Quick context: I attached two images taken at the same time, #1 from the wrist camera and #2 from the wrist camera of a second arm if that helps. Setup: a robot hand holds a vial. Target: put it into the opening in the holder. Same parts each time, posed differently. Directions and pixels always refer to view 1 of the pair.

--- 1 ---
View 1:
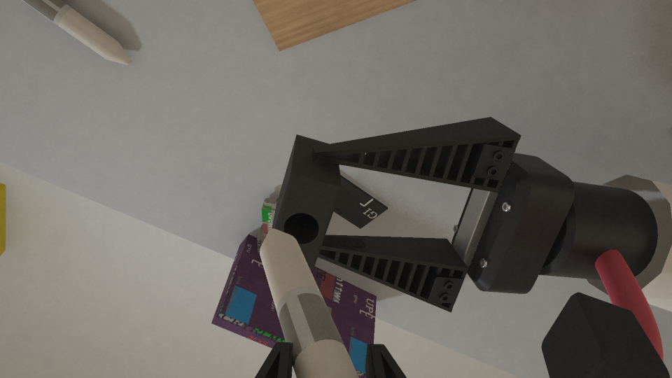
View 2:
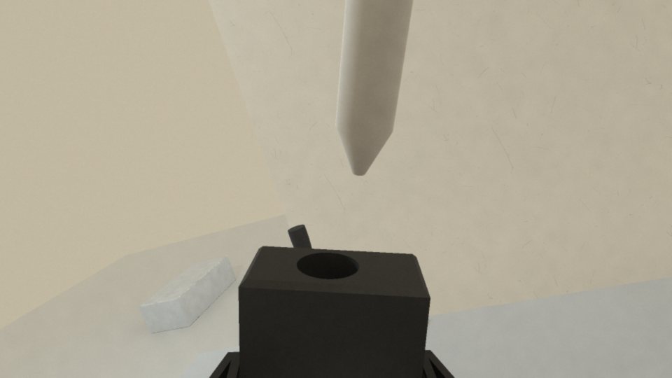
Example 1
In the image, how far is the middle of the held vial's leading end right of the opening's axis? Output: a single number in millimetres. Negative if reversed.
-11.5

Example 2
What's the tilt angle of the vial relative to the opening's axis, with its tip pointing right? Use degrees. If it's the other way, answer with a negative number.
-16

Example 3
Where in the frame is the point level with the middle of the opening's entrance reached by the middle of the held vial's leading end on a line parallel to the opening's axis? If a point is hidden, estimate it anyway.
(277, 208)

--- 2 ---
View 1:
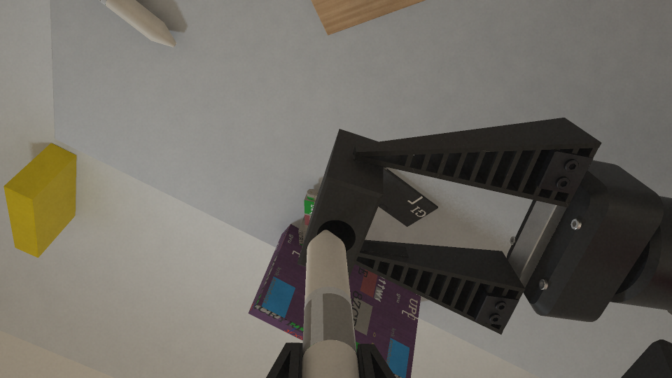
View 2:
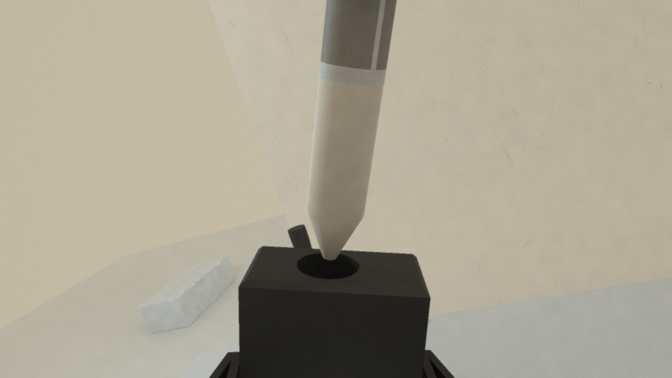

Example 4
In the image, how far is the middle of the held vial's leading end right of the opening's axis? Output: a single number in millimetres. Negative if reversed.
-4.3

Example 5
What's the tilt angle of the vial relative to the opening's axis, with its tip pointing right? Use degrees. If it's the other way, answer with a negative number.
-7

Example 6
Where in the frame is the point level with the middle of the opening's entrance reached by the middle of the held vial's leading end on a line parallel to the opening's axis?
(325, 233)

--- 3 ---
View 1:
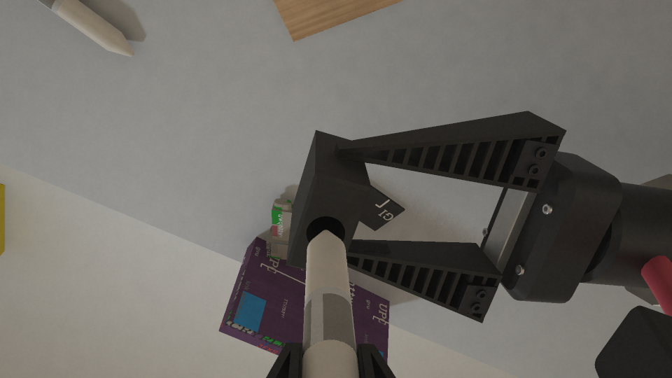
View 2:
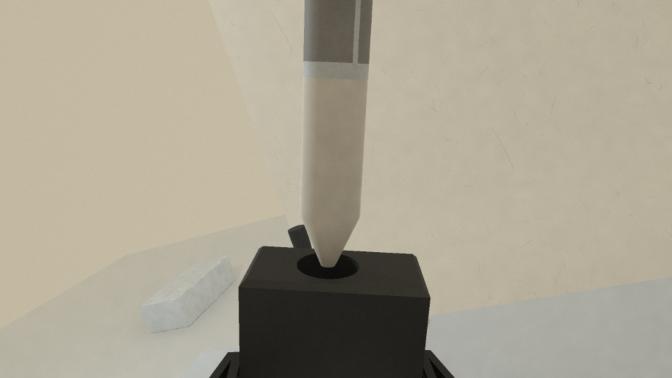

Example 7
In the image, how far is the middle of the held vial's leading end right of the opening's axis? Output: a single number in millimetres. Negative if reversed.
0.0

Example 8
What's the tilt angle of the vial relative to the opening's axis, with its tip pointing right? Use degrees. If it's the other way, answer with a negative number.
0

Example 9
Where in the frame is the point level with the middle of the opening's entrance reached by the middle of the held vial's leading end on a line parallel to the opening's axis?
(325, 233)

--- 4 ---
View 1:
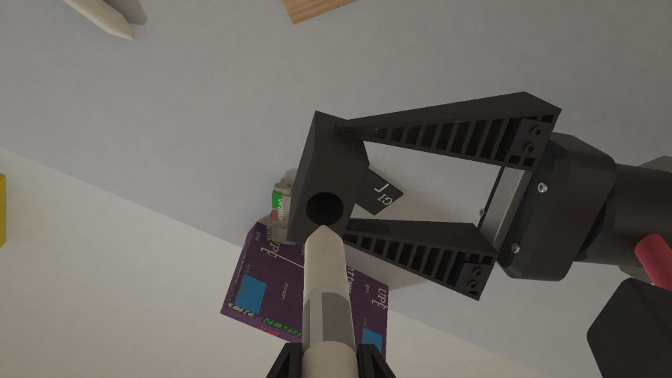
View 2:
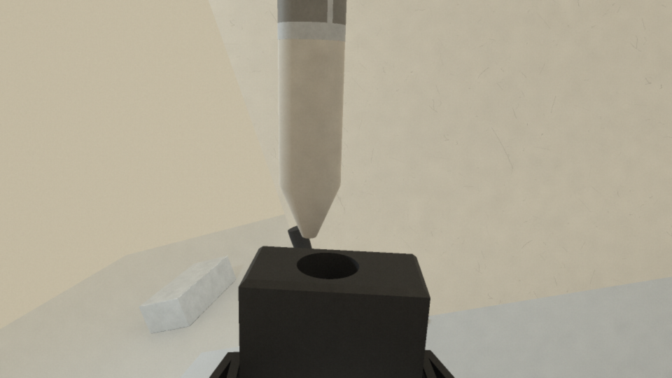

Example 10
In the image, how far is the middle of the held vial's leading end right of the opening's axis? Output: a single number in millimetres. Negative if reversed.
-0.8

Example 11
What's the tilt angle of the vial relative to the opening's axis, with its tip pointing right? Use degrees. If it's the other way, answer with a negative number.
-1

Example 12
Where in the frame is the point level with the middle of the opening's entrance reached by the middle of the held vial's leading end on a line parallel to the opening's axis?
(323, 219)

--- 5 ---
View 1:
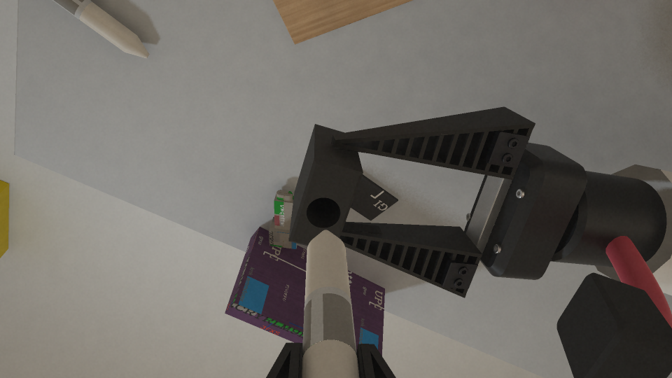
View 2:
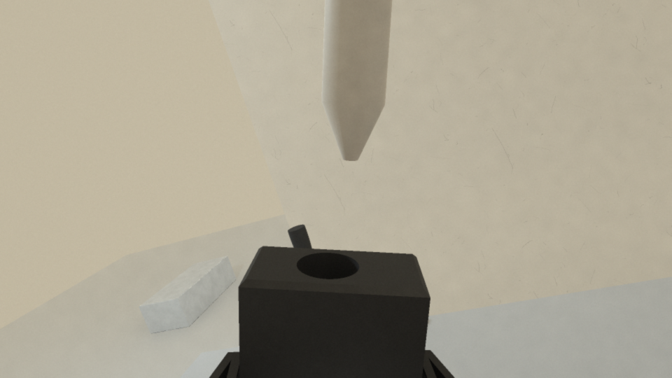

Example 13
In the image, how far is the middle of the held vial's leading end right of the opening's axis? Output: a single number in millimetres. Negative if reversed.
0.7

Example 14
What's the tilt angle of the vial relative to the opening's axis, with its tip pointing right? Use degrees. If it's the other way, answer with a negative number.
0

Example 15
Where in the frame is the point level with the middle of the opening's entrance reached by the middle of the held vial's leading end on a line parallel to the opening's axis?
(324, 204)

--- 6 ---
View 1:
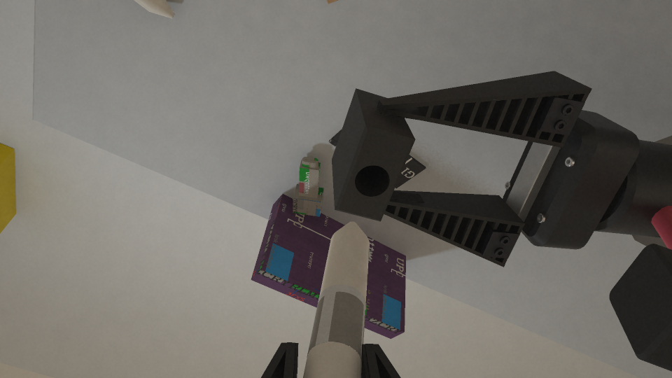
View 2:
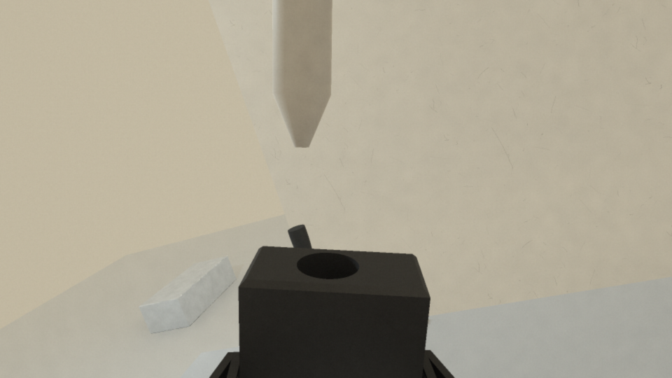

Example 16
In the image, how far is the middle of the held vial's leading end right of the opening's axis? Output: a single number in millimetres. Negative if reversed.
-11.4

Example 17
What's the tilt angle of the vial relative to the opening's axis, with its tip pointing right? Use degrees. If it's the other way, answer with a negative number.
8

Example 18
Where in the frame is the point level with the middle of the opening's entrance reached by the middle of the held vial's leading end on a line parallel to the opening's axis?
(348, 191)
